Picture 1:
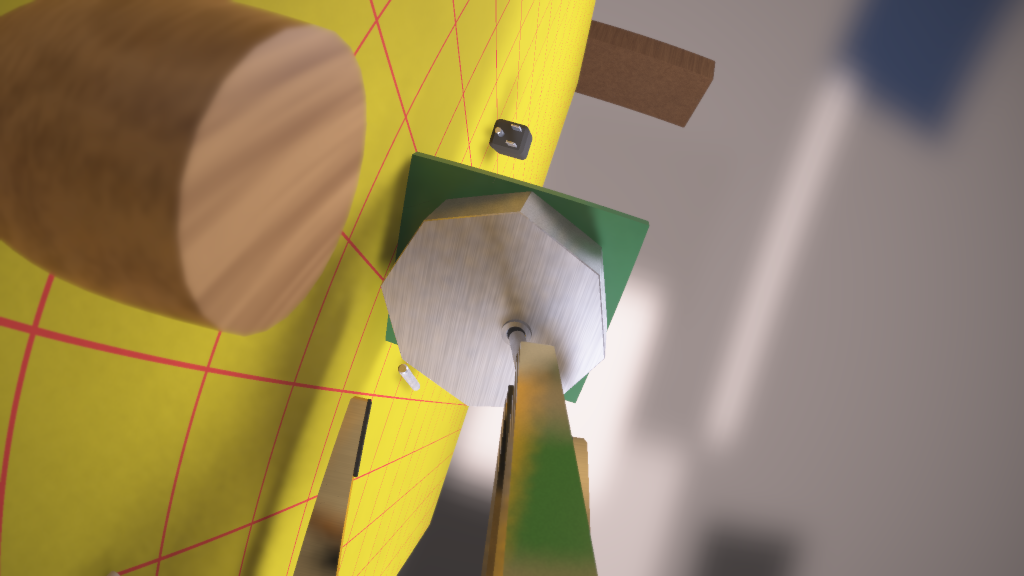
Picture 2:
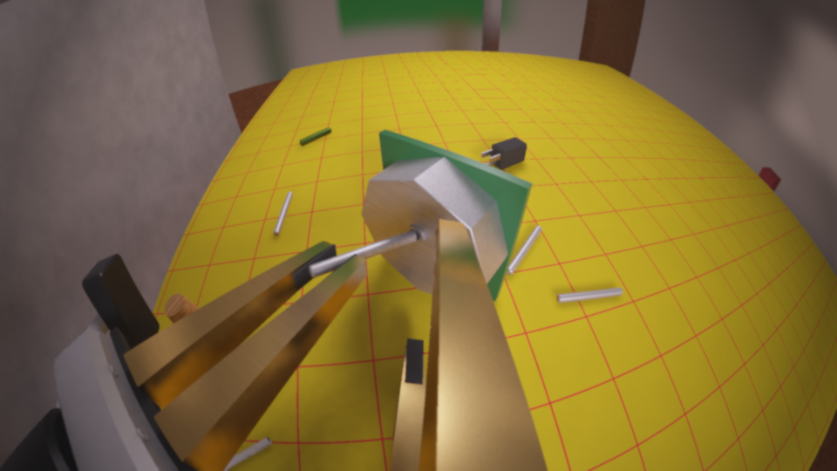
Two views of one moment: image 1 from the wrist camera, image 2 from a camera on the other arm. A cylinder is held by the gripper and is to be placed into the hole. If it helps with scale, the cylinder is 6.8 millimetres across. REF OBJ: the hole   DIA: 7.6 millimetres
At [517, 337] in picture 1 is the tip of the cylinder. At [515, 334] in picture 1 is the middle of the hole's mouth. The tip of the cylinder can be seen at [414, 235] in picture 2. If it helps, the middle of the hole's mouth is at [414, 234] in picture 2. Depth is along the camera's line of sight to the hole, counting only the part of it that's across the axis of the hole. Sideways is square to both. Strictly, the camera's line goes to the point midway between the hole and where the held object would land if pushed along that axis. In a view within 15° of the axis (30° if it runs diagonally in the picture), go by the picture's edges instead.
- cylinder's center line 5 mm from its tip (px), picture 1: [518, 342]
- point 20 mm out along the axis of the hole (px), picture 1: [505, 362]
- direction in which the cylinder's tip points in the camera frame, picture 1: [-0.08, -0.26, 0.96]
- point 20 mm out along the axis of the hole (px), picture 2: [392, 255]
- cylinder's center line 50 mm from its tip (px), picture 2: [336, 263]
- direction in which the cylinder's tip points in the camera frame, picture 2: [0.79, -0.30, 0.53]
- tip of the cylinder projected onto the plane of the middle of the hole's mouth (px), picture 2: [415, 234]
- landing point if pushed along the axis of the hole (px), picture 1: [517, 336]

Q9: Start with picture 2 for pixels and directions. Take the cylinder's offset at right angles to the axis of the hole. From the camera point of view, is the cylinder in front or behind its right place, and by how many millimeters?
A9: In front, 0.9 mm

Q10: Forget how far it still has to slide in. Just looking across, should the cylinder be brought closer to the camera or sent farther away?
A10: farther away

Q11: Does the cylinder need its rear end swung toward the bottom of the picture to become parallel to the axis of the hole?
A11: yes

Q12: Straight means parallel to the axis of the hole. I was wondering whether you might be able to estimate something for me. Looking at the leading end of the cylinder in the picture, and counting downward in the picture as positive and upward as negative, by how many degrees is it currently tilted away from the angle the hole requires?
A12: +20°

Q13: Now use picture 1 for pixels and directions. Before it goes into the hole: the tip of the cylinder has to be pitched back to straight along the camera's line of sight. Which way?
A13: Toward the lens
